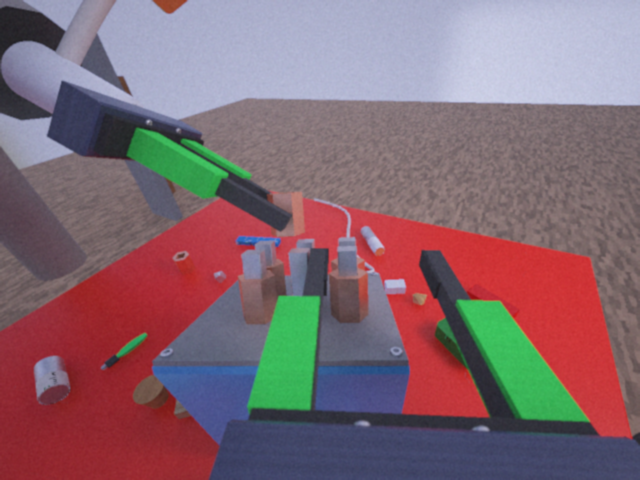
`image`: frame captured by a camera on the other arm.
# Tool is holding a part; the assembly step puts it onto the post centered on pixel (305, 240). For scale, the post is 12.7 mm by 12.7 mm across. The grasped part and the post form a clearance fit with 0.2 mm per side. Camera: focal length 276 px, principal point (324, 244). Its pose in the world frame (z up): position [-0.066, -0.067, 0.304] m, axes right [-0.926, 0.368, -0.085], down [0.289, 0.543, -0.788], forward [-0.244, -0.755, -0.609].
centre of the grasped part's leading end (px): (288, 233)
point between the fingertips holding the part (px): (291, 219)
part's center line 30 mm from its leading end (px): (284, 194)
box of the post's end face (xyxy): [295, 238, 314, 243]
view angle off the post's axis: 78 degrees
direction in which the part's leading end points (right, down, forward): [0.06, 0.97, 0.23]
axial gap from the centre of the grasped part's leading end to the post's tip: 6.0 mm
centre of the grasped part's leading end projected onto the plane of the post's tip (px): (288, 241)
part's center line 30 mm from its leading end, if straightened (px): (284, 194)

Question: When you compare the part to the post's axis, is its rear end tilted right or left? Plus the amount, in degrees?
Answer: 0 degrees

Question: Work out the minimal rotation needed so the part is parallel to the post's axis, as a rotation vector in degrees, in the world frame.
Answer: [0, 0, 0]

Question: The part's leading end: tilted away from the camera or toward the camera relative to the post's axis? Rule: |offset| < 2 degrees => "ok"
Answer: ok

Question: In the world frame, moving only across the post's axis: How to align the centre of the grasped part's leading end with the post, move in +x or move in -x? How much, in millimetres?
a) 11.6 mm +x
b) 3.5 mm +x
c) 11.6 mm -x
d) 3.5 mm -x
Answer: c

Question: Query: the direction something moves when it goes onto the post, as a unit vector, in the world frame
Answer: [0.17, 0.38, -0.91]

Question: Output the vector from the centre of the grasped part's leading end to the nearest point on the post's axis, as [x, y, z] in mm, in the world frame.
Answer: [-11.6, 7.0, 0.7]

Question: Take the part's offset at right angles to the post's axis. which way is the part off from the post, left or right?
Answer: left

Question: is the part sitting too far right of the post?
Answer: no

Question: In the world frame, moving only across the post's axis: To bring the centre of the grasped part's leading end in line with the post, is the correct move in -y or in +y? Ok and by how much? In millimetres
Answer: Can't tell exactly from this view: probably between 0.0 mm and 11.0 mm +y. I'd look again from closer, or from another side.

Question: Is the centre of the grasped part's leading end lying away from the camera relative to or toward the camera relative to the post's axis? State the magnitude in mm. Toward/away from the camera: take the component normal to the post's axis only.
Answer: Hard to tell from this view: probably between 6.0 mm toward and 9.0 mm away. I'd look again from closer, or from another side.
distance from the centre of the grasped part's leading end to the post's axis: 13.6 mm
